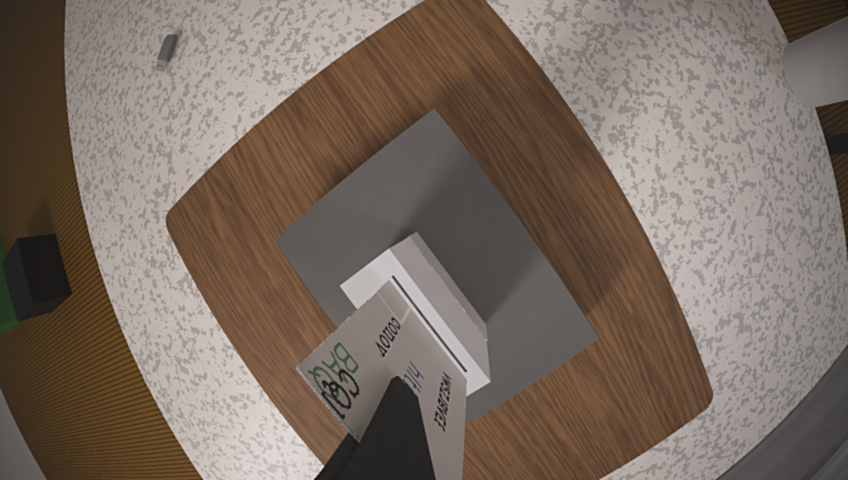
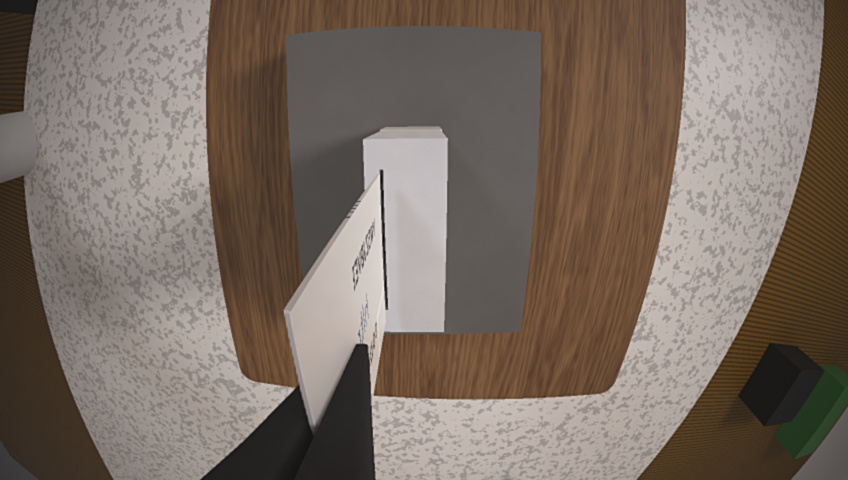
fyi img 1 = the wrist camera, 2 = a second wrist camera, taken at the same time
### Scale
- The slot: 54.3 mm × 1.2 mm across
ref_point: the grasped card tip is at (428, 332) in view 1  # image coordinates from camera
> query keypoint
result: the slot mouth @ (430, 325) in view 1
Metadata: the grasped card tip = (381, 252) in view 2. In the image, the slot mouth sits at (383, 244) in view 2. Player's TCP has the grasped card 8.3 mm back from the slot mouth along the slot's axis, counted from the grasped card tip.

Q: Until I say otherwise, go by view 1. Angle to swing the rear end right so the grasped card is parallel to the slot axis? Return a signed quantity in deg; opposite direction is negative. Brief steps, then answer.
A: Tip at (428, 332)
30 mm back along its center line: (418, 361)
If it were straight, that would be at (418, 361)
The difference has a component of 0.0 px right
At about 2.96 px/mm, that's 0.0 / 2.96 = 0.0 mm
Its rear end leans asin(0.0 / 30) = 0° that way
Answer: 0
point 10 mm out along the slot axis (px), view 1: (427, 333)
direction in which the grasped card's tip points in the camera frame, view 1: [0.12, -0.09, 0.99]
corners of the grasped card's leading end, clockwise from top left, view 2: (377, 178), (380, 177), (385, 317), (383, 317)
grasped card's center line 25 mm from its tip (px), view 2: (371, 285)
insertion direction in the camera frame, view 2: [0.00, -0.33, 0.94]
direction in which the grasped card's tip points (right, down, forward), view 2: [0.00, -0.33, 0.94]
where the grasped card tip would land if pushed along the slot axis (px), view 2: (383, 244)
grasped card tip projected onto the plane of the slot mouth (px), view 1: (430, 325)
